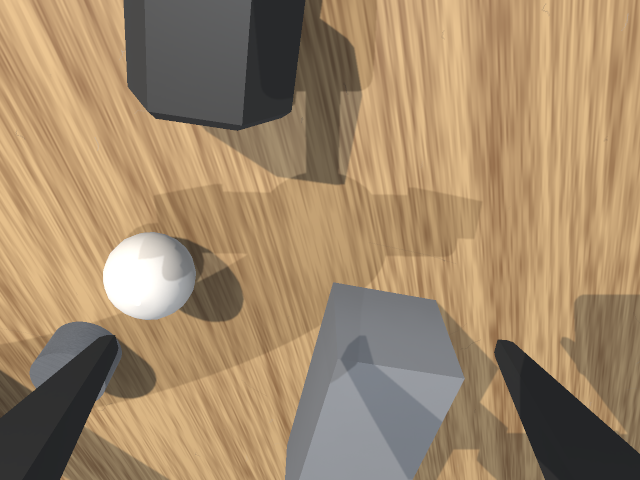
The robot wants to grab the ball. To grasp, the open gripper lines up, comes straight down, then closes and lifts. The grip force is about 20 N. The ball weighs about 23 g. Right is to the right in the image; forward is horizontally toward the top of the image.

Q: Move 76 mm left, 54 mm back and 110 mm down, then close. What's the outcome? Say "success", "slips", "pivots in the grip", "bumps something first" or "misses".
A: success

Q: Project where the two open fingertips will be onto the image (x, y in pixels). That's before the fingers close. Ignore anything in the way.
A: (66, 272) and (243, 274)

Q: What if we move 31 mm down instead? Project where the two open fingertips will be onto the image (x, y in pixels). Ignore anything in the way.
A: (157, 265) and (458, 269)

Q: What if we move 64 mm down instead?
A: (185, 212) and (433, 216)

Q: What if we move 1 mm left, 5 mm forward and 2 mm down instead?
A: (112, 317) and (494, 322)

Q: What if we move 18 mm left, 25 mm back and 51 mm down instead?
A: (133, 294) and (380, 297)
